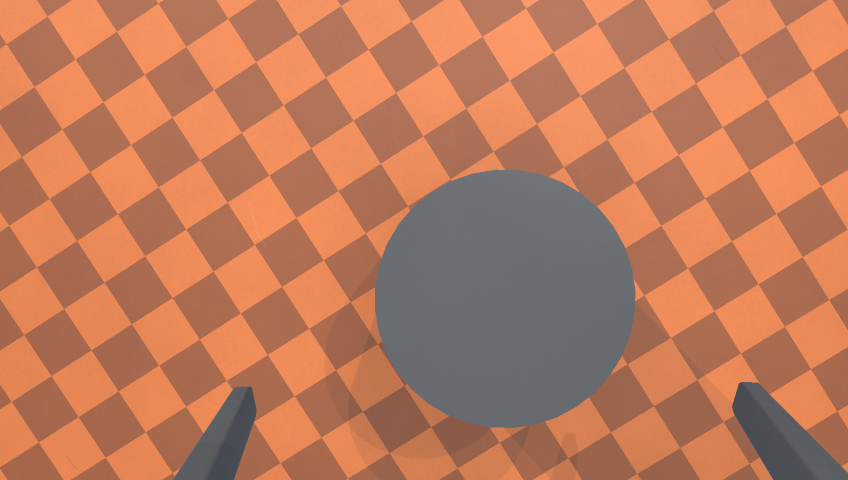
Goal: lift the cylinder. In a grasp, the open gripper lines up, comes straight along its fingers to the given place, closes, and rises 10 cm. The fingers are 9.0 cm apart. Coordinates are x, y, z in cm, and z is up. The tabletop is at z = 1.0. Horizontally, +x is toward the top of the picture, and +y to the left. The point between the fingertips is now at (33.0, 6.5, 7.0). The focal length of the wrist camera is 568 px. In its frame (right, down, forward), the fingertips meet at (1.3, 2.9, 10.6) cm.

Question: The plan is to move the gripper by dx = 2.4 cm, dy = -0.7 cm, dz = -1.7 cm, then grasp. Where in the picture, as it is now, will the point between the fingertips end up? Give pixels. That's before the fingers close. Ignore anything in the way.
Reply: (516, 261)

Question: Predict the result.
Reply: It's held firmly, and lifts cleanly.
